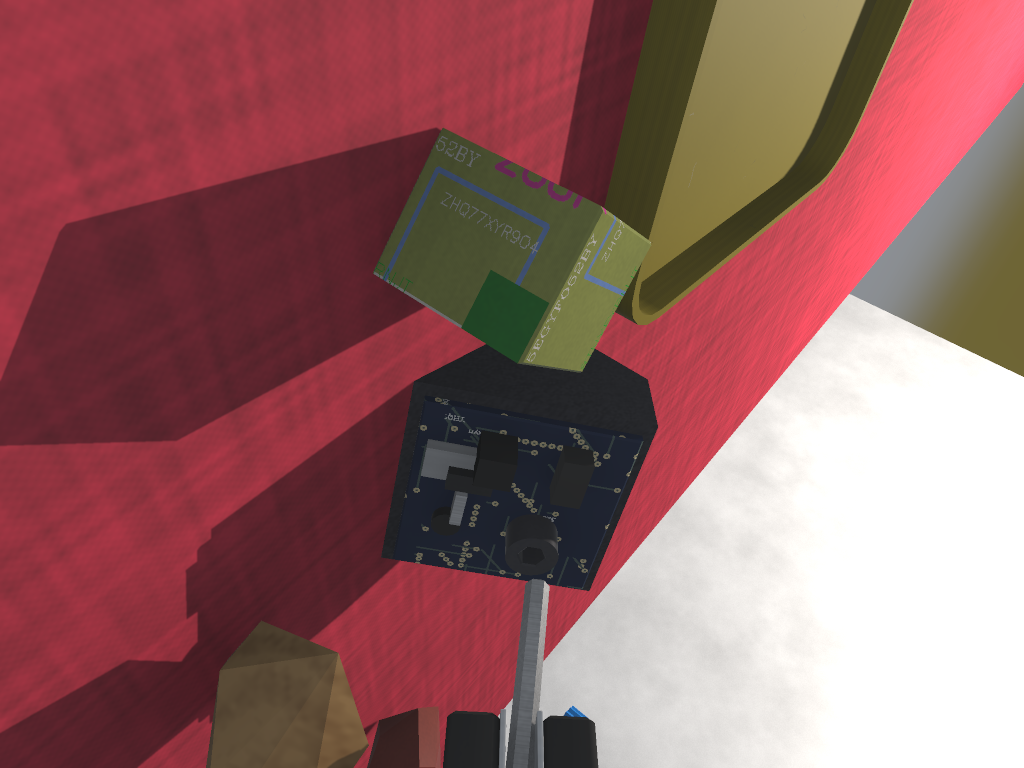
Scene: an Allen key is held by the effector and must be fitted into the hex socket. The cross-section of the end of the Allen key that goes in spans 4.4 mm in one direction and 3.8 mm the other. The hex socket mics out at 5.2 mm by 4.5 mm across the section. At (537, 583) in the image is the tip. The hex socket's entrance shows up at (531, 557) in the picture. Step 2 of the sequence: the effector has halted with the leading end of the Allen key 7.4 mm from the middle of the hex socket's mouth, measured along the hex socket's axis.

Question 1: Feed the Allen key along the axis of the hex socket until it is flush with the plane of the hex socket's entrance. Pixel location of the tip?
(537, 552)

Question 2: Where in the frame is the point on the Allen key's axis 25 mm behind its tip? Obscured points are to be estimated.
(523, 726)

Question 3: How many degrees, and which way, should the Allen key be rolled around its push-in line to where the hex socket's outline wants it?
9° clockwise.

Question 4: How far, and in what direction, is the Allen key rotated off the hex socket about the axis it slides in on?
9 degrees counterclockwise

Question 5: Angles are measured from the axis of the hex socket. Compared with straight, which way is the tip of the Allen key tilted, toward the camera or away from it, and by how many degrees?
Toward the camera, 12°

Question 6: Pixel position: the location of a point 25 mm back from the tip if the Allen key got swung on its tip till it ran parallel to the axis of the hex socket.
(539, 710)

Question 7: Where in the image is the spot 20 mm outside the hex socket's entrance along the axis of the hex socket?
(532, 647)

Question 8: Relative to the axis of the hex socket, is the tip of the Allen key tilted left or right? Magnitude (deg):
Right, 6 degrees

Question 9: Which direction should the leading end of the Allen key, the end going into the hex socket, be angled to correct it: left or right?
left

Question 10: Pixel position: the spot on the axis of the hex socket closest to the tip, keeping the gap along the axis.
(531, 588)

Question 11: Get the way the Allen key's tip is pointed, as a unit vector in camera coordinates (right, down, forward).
[0.11, -0.73, 0.67]

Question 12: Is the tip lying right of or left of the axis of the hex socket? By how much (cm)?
Right, 0.10 cm

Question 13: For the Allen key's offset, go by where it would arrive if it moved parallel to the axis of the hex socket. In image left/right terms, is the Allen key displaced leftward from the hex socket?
No

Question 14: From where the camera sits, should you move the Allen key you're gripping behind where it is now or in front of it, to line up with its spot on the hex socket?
Behind

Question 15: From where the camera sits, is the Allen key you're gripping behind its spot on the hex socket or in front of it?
In front

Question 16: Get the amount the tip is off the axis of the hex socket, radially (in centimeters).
0.16 cm
